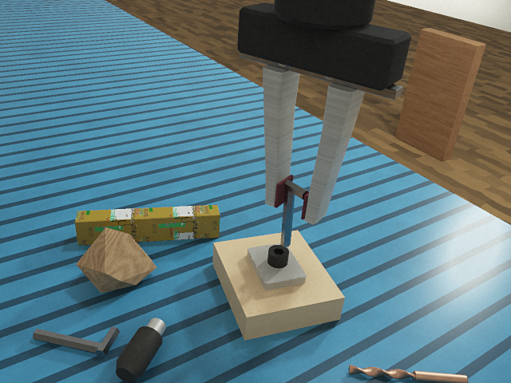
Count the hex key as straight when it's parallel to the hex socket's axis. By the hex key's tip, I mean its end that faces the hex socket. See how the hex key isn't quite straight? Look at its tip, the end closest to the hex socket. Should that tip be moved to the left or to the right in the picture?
Left
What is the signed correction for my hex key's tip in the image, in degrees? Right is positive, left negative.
-2°
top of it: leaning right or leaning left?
left
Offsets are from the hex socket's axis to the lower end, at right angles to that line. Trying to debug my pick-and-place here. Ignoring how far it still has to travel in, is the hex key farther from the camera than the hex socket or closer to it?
Farther
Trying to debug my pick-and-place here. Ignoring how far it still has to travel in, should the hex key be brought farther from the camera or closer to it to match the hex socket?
Closer
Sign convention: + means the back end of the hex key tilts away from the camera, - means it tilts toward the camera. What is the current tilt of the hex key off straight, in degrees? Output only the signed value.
+5
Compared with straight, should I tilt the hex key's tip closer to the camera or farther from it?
Farther from the camera.
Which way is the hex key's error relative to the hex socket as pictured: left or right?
Right
